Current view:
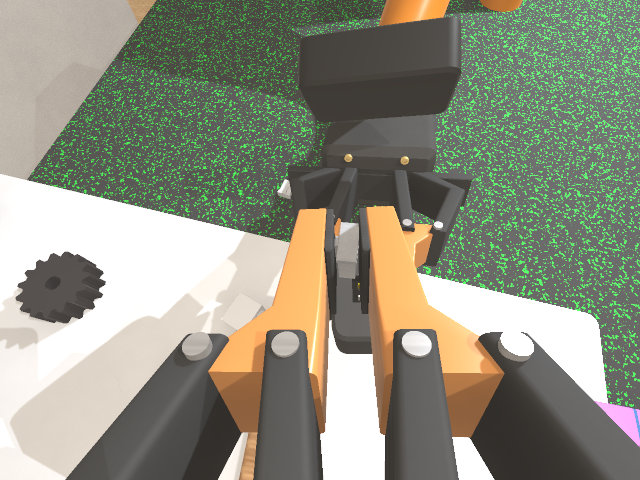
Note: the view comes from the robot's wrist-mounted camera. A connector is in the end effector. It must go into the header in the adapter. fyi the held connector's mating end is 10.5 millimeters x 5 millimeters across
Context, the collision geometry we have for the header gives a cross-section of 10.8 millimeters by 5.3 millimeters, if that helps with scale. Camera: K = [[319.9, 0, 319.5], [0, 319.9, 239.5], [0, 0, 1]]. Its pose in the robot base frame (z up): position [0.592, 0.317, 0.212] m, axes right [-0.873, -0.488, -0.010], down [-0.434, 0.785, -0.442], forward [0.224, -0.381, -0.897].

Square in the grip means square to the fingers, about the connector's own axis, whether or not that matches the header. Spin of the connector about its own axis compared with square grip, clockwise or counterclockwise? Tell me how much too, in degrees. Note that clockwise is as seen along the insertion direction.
clockwise, 8°
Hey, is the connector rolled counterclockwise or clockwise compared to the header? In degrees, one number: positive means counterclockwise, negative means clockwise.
-8
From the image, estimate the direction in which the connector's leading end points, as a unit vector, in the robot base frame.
[-0.07, -0.02, -1.00]
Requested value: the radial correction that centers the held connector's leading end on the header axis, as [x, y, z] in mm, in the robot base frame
[-3.4, -1.6, 0.3]
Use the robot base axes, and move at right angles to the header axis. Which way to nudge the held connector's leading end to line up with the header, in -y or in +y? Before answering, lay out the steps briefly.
Move right ≈ 3.8 mm, along [-0.90, -0.43, 0.08]
Move away from the camera ≈ 0.0 mm, along [0.43, -0.90, -0.01]
y: 3.8 × -0.43 + 0.0 × -0.9 = -1.6 mm
Final answer: -y
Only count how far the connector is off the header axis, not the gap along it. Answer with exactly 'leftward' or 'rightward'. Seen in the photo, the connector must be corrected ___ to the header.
rightward
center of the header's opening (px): (359, 288)
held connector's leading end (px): (348, 263)
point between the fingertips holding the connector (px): (346, 241)
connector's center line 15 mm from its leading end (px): (348, 242)
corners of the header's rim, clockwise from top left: (351, 275), (365, 275), (366, 302), (352, 302)
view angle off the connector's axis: 23°
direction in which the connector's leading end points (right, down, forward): [0.09, 0.45, 0.89]
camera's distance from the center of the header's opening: 12.7 cm
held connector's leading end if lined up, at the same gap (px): (360, 263)
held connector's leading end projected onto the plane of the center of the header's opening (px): (349, 288)
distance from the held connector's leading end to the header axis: 3.8 mm
